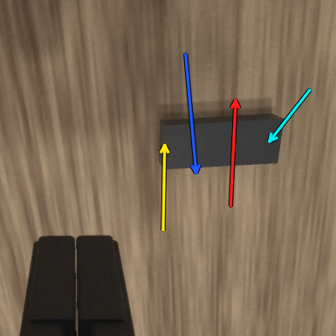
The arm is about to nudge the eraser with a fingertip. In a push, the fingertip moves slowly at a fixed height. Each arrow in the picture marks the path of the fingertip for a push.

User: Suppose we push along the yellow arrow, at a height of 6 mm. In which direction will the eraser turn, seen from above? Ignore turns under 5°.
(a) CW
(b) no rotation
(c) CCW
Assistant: a
